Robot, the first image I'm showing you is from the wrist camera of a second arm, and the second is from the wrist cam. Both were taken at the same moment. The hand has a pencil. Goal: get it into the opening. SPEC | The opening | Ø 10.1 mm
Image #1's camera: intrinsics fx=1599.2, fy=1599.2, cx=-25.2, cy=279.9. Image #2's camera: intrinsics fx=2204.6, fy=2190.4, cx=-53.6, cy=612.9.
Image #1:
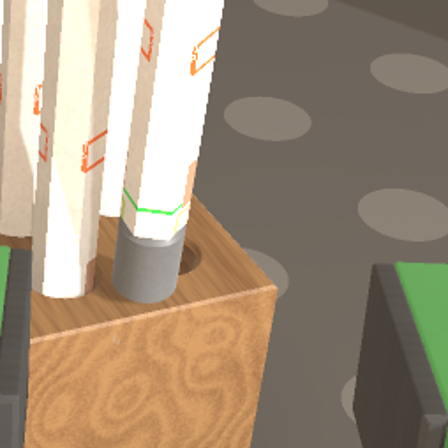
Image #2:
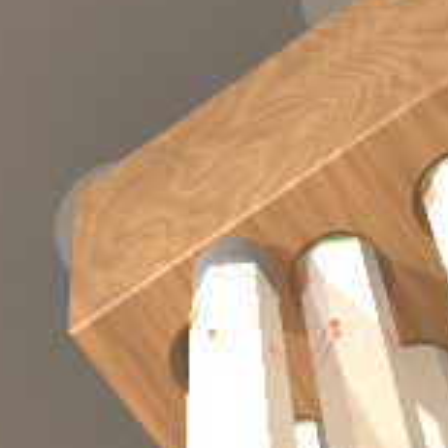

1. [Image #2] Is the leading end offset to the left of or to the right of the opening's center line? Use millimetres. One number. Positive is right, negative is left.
2.4

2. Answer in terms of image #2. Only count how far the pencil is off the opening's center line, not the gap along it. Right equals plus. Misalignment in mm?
2.4 mm

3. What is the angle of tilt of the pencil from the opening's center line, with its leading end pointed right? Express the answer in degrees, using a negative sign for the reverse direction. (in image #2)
1

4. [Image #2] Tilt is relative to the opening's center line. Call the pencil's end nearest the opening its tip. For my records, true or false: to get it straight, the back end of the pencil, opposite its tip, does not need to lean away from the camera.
False

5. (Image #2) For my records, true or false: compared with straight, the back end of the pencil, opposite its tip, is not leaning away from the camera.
True

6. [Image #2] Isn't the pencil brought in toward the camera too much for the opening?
Yes

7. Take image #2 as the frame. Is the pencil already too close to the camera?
Yes

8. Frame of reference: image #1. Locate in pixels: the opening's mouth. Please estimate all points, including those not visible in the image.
(162, 253)

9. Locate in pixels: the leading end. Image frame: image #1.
(143, 284)

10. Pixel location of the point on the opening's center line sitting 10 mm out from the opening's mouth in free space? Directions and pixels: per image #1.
(169, 195)

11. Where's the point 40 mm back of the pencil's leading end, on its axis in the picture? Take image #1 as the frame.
(176, 56)

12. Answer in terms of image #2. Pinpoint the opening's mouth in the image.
(220, 358)

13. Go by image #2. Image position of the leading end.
(233, 274)

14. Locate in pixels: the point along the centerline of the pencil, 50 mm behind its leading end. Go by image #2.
(239, 396)

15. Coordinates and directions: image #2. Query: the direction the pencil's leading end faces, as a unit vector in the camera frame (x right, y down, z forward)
[0.11, -0.36, 0.93]

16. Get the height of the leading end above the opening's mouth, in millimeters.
1.6 mm

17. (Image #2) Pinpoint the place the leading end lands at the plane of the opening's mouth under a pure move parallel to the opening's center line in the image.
(233, 269)

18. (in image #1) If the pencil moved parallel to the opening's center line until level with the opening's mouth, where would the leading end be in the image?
(142, 294)

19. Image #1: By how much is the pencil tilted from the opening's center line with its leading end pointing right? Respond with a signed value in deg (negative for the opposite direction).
-1

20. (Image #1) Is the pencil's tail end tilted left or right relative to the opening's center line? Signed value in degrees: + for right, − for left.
1
